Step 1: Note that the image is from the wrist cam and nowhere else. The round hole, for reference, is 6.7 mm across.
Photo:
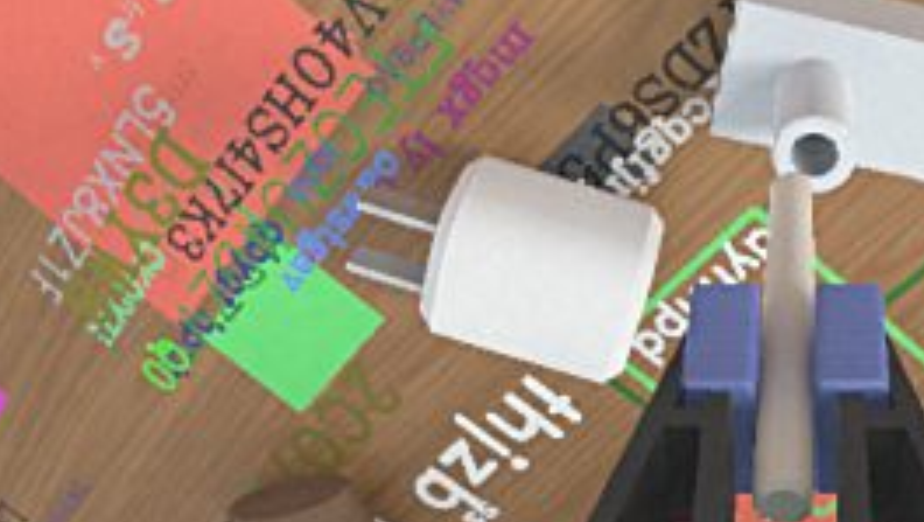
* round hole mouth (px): (813, 155)
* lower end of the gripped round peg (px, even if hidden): (791, 188)
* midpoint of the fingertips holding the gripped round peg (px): (787, 339)
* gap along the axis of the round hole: 11.9 mm
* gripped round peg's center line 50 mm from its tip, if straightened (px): (785, 430)
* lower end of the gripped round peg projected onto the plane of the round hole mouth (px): (792, 149)

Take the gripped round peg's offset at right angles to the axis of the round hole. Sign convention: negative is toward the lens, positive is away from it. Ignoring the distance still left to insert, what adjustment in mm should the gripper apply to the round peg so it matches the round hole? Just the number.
1.0

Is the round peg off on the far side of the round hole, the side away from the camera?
No

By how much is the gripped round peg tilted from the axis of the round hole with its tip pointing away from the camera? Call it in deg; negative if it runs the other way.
0

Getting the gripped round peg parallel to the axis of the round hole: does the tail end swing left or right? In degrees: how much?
0 deg
